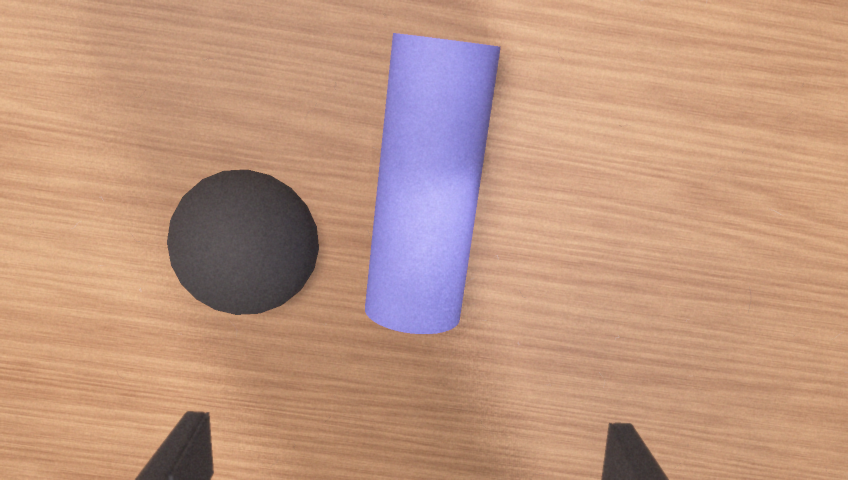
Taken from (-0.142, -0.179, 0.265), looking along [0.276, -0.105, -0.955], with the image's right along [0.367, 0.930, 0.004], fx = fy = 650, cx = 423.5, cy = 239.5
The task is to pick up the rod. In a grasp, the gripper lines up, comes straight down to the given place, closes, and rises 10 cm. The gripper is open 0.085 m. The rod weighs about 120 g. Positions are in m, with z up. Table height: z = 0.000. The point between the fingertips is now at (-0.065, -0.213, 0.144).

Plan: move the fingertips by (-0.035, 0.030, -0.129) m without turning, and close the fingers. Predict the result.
It's held firmly, and lifts cleanly.

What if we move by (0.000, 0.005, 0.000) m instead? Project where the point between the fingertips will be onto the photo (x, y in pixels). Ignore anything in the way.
(431, 441)

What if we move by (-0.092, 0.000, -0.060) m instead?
(283, 33)

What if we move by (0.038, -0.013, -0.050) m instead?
(420, 462)
